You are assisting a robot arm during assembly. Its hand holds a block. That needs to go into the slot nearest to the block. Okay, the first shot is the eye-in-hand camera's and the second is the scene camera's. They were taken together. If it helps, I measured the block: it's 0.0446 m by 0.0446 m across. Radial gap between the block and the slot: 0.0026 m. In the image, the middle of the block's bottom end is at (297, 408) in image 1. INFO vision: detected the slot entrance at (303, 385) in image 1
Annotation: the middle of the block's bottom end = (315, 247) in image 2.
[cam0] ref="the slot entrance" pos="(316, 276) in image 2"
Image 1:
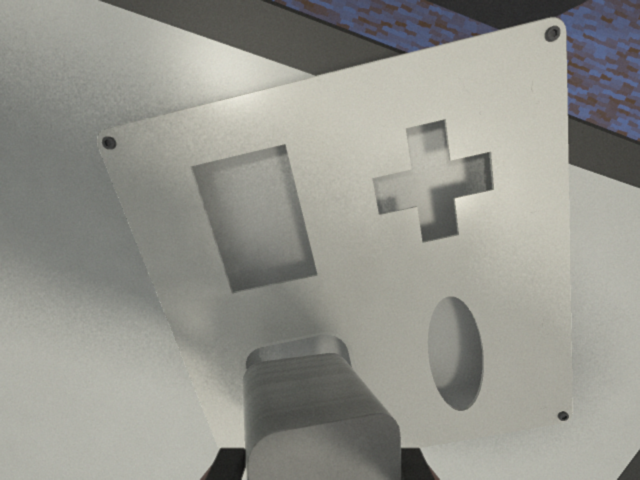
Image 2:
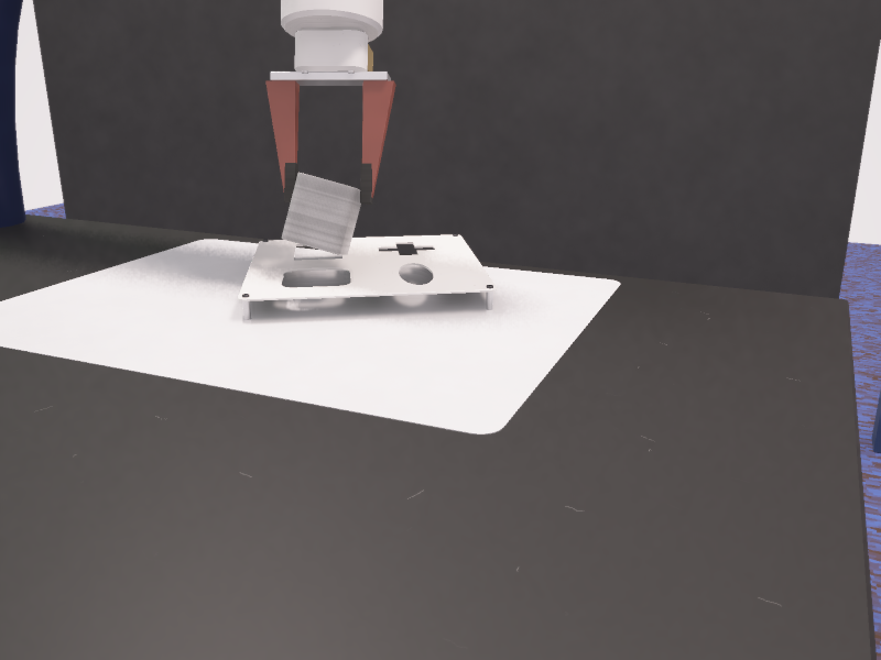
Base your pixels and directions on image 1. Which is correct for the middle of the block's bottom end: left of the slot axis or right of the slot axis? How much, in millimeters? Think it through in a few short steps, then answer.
Leading end at (297, 408), slot at (303, 385)
Gap along the axis ≈ 21.2 mm
Pushed straight in, it lands at (300, 375)
Its miss has a component of 3.9 px left
Scale that way ≈ 2.07 px/mm
Offset = 3.9 / 2.07 = 1.9 mm
Final answer: left, 1.9 mm
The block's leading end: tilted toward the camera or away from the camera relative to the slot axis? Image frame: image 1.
away
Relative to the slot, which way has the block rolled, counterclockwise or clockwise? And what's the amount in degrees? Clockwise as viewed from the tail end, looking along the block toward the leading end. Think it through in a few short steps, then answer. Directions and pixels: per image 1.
Across its leading end, its midline runs from (243, 417) to (348, 400)
Matched to the slot, that would run from (245, 429) to (346, 389)
So it's rolled about 13° clockwise
Final answer: clockwise, 13°
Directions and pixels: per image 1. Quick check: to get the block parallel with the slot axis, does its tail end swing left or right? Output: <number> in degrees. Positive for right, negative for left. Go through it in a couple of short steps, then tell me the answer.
Leading end at (297, 408)
30 mm back along its center line: (314, 455)
If it were straight, that would be at (292, 476)
The difference has a component of 20.4 px right
At about 2.97 px/mm, that's 20.4 / 2.97 = 6.9 mm
Its tail end leans asin(6.9 / 30) = 13° that way, so its leading end points left
Final answer: -13
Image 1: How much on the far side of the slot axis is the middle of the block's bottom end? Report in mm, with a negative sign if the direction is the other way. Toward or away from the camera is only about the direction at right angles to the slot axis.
-6.1
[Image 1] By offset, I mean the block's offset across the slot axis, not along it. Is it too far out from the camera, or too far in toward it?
Too far in toward the camera, 6.1 mm.
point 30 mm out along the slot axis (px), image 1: (300, 437)
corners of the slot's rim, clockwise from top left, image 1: (239, 352), (343, 331), (363, 417), (267, 434)
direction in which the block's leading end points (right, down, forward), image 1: [-0.25, -0.04, 0.97]
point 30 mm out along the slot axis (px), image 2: (314, 237)
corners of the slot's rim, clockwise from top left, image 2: (284, 269), (349, 267), (351, 284), (280, 287)
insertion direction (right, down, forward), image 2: [0.00, 0.95, 0.32]
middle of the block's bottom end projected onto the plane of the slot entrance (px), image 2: (316, 274)
